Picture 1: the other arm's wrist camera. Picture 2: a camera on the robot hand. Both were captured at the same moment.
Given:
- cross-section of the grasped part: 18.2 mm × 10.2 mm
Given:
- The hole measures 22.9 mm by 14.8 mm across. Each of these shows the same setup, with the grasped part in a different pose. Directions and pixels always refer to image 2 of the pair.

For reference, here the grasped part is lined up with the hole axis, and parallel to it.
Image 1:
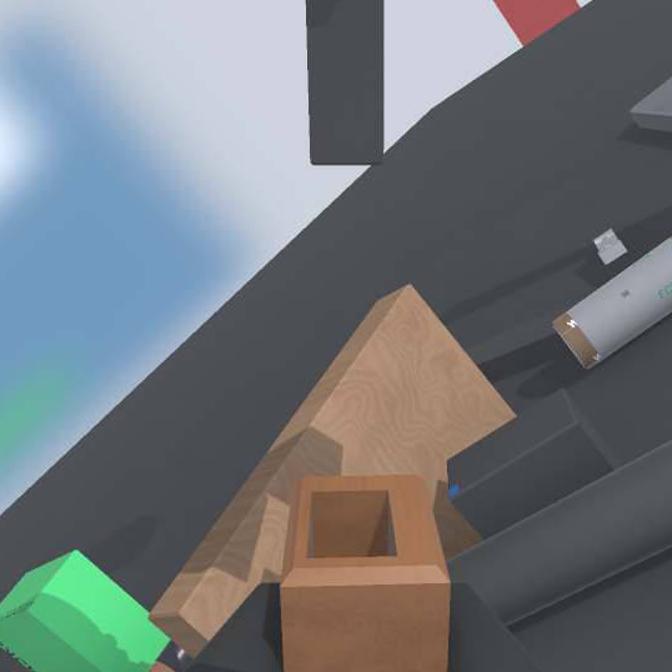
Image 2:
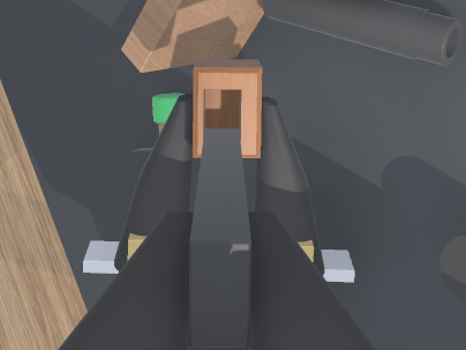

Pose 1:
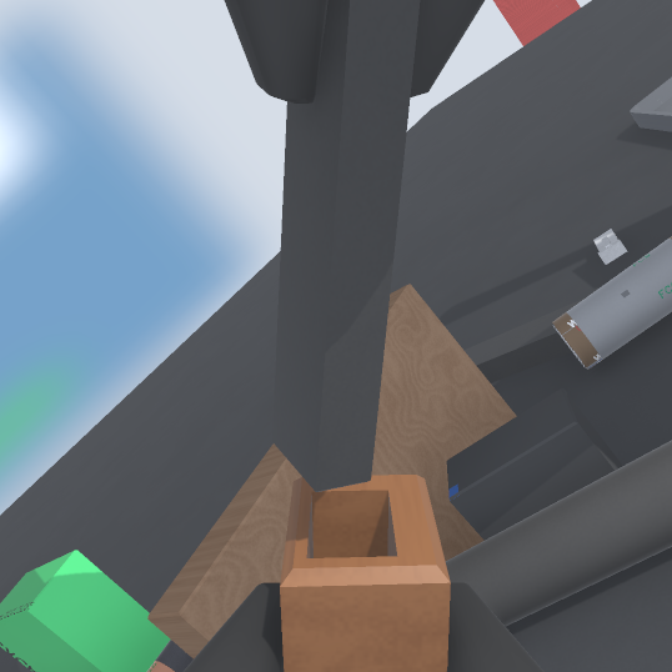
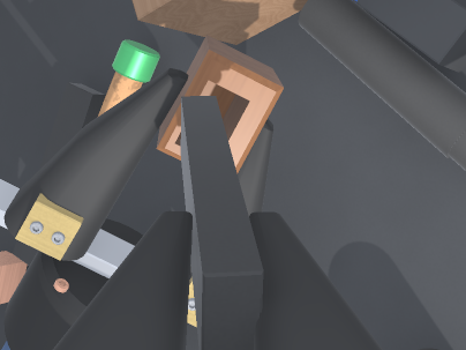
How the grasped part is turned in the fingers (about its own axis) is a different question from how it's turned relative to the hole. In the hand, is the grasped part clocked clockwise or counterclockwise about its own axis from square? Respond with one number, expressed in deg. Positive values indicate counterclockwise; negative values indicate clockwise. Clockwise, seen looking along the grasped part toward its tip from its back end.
-1
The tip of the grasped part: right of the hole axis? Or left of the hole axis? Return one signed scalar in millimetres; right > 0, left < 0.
-4
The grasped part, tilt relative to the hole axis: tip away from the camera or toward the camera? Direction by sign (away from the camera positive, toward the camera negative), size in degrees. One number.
-5
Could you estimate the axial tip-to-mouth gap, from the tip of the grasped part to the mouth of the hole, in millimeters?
12
